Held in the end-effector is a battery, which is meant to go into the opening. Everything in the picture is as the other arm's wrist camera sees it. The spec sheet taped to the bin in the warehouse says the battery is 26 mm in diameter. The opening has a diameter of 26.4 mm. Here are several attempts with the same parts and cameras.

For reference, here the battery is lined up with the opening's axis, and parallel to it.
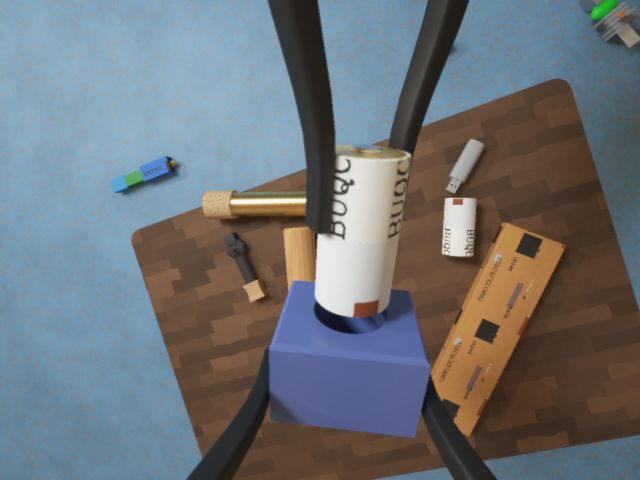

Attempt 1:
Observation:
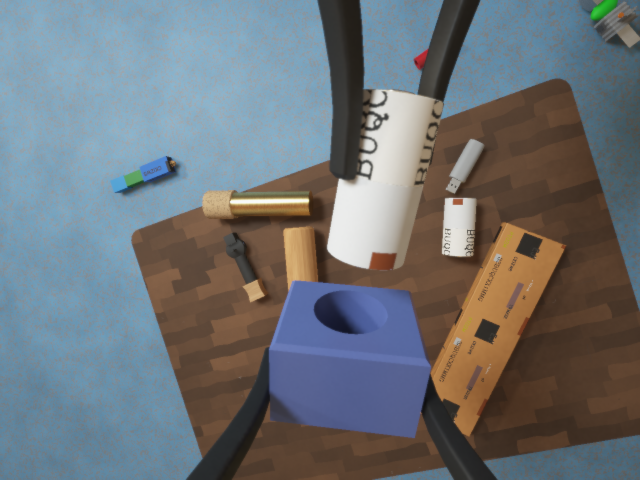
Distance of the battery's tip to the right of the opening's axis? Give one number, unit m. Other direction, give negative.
0.003
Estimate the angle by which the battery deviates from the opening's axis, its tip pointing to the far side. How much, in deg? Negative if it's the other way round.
-6
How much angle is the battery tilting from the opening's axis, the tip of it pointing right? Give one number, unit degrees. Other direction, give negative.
-5
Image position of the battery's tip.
[365, 254]
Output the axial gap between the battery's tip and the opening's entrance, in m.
0.022 m

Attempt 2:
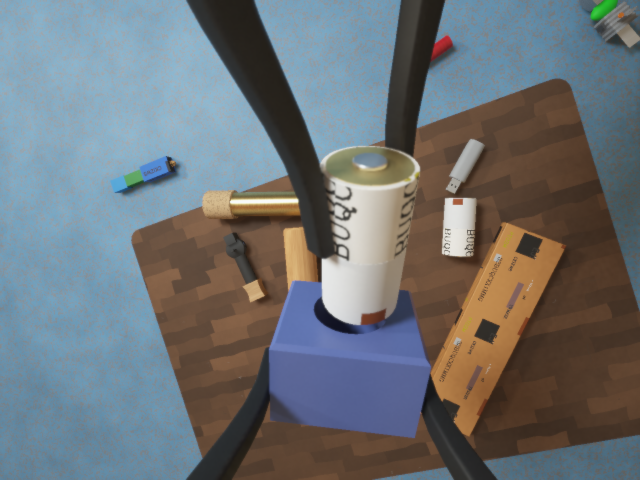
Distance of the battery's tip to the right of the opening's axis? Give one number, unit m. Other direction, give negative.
0.003
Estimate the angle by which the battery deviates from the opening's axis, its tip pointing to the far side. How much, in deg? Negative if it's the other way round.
14
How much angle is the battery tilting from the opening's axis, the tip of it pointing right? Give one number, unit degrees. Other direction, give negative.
1
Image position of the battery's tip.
[359, 296]
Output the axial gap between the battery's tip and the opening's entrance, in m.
0.006 m

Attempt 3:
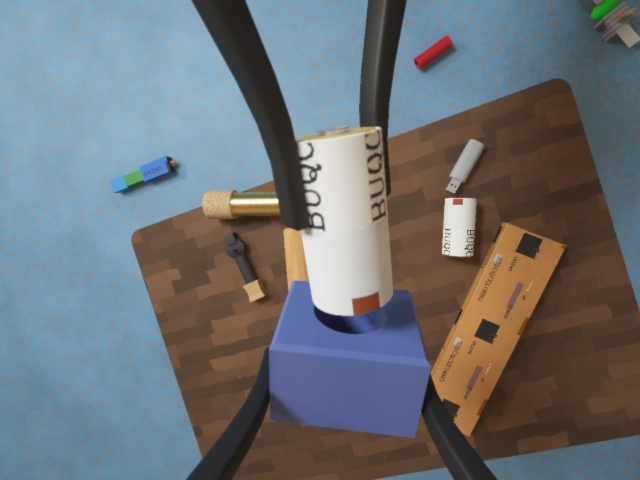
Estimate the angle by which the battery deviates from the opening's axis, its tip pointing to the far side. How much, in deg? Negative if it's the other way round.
-1
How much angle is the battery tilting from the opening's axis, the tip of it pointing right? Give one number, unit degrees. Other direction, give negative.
11
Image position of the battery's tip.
[352, 293]
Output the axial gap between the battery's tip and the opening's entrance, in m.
0.012 m

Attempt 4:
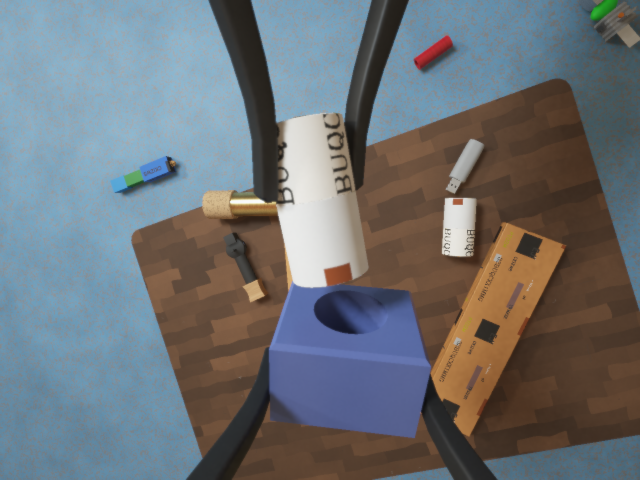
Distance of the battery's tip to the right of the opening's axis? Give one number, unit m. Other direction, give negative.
-0.008
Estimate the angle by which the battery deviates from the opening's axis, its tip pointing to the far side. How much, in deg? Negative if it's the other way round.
-11
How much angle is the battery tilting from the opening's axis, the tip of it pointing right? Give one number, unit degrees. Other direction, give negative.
15
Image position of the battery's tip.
[330, 273]
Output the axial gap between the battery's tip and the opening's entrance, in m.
0.015 m
